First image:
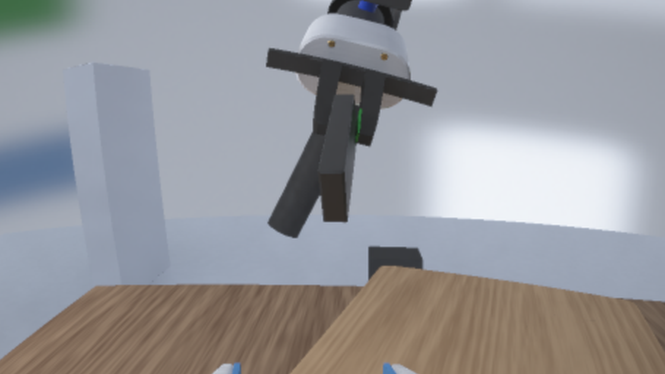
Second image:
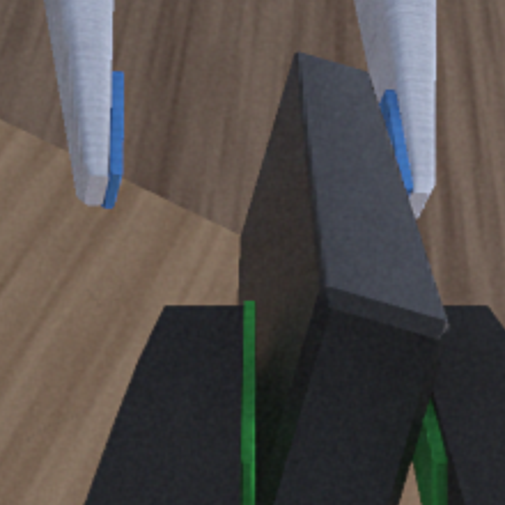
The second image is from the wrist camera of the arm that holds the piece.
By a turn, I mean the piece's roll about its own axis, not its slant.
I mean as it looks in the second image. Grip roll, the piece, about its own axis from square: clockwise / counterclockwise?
clockwise
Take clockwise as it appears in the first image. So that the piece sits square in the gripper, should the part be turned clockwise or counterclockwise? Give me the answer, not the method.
clockwise
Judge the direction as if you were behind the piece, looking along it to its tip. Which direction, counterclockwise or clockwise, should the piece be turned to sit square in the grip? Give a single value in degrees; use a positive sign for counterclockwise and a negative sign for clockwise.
16
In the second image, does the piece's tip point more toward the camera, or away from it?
away
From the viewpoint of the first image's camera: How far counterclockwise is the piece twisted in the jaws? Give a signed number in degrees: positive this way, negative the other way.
16
